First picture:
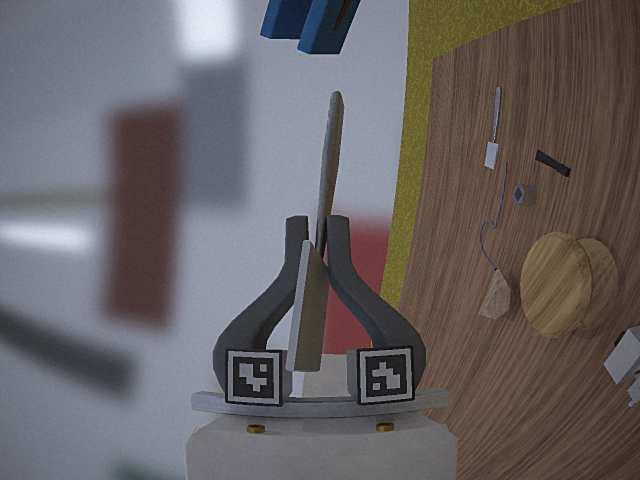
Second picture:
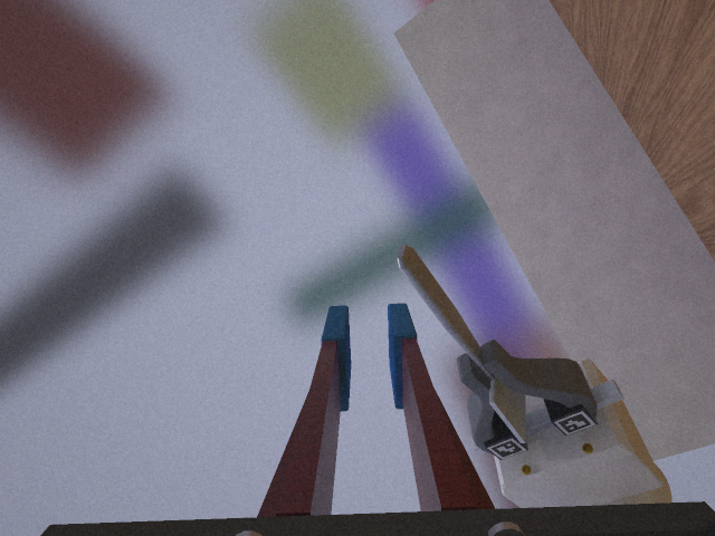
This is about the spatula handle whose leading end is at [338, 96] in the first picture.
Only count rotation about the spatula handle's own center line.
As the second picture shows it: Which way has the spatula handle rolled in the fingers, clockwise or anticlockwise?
Clockwise

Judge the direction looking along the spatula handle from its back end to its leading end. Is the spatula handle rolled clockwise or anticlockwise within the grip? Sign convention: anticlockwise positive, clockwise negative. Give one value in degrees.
14

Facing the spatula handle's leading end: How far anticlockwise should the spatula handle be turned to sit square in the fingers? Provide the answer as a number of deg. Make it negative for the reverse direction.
14

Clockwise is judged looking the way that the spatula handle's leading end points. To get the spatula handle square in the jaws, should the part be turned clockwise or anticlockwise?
Clockwise
